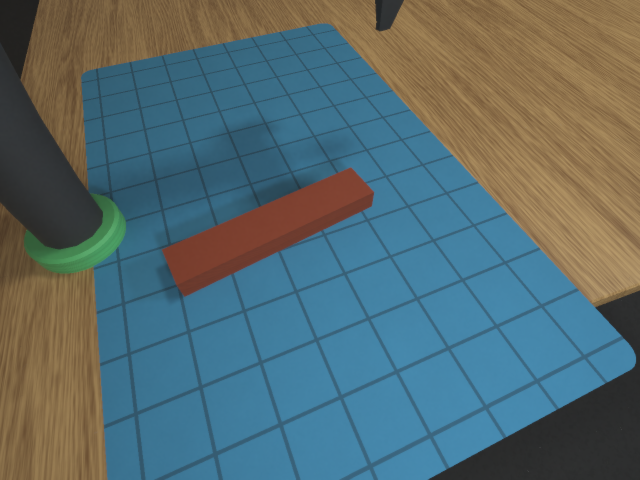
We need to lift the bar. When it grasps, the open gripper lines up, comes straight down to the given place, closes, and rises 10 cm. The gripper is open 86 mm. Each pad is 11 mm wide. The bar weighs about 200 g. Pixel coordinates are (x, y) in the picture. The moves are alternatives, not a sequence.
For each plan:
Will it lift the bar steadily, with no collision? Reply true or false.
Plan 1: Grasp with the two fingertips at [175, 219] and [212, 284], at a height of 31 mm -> false
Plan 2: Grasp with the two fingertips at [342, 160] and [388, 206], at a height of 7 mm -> false
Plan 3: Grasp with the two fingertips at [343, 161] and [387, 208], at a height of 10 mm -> false
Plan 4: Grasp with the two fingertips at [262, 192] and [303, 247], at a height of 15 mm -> true
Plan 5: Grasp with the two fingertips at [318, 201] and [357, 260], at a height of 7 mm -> false
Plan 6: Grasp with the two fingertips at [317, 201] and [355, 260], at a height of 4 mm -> false
